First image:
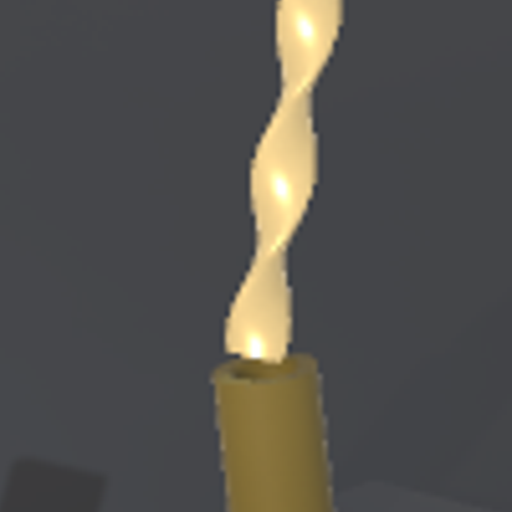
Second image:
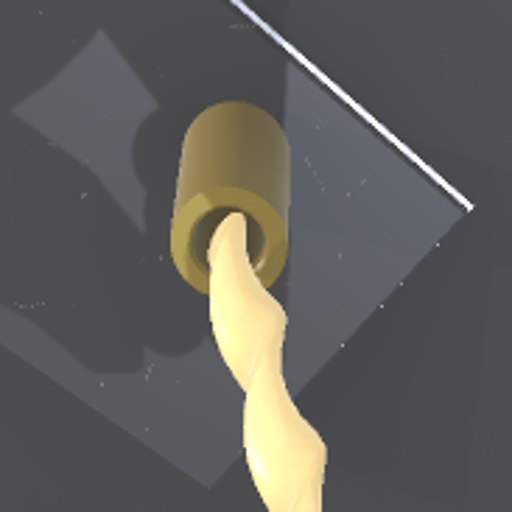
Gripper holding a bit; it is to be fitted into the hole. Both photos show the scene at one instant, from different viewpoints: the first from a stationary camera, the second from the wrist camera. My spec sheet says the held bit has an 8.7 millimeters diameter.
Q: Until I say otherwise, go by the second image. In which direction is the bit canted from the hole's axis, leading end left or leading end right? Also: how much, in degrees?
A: Left, 14 degrees
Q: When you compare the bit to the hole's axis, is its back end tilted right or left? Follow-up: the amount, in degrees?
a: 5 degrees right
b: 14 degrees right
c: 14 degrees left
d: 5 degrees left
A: b
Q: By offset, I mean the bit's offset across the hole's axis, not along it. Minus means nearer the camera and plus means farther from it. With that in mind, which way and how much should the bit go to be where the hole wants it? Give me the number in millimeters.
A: +1.3 mm
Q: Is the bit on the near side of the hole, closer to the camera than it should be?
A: Yes
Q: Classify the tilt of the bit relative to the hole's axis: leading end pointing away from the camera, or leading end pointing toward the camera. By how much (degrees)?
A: Toward, 12 degrees
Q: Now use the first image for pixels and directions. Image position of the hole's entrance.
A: (265, 368)
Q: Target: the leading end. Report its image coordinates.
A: (254, 355)
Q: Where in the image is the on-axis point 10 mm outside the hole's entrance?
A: (256, 298)
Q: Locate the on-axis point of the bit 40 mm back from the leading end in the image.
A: (300, 66)
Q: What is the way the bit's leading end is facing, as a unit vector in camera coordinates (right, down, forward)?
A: [-0.16, 0.99, -0.03]
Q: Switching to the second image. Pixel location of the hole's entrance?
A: (229, 244)
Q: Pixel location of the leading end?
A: (227, 241)
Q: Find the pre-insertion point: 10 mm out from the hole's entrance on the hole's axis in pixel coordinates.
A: (225, 282)
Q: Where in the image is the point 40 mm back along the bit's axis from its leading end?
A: (293, 478)
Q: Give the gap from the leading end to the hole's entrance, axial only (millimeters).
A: 1.9 mm
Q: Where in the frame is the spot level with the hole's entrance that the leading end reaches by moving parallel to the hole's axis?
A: (227, 234)
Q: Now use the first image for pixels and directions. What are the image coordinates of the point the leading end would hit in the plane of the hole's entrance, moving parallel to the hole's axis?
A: (255, 369)
